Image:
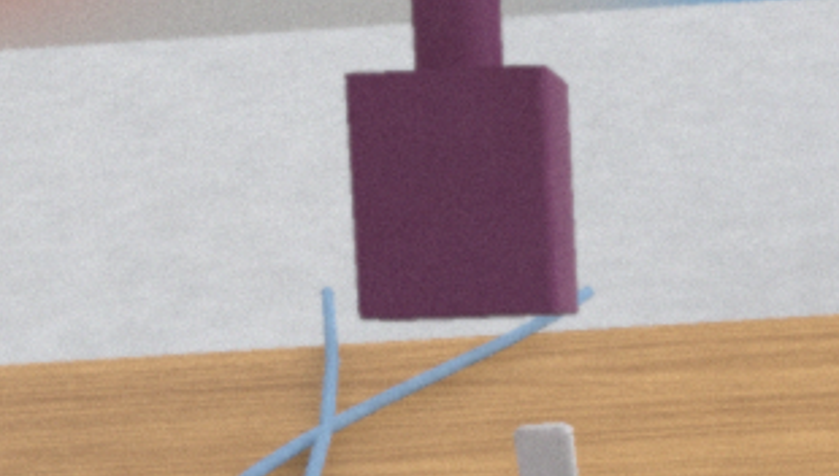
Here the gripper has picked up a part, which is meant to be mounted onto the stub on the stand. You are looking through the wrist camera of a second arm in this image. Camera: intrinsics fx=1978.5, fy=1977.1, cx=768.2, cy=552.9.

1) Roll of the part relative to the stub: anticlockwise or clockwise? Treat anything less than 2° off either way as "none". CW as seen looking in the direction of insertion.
clockwise

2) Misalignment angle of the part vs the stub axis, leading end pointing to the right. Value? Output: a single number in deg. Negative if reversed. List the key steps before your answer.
Leading end at [472, 317]
20 mm back along its center line: [459, 76]
If it were straight, that would be at [437, 83]
The difference has a component of 22.2 px to the right
At about 12.4 px/mm, that's 22.2 / 12.4 = 1.8 mm
Its rear end leans asin(1.8 / 20) = 5° that way, so its leading end points to the left
Answer: -5

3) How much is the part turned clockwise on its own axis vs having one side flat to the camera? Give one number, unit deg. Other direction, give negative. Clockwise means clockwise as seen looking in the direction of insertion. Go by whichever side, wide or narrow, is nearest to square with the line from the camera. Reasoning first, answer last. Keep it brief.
Across its leading end, its midline runs from [375, 321] to [569, 314]
Square to the camera, that would run from [373, 321] to [570, 314]
So it's rolled about 11° clockwise
Answer: +11

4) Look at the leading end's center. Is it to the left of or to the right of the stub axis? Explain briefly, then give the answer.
Leading end at [472, 317], stub at [541, 426]
Gap along the axis ≈ 10.7 mm
Pushed straight on, it lands at [489, 432]
Its miss has a component of 53.1 px to the left
Scale that way ≈ 11.58 px/mm
Offset = 53.1 / 11.58 = 4.6 mm
Answer: left

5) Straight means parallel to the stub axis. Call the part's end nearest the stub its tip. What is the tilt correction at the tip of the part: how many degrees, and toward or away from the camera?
22° away from the camera

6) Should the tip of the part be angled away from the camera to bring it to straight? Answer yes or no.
yes

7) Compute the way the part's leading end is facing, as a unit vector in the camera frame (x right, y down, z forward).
[0.04, 0.99, 0.10]

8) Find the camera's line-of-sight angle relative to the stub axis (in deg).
66°
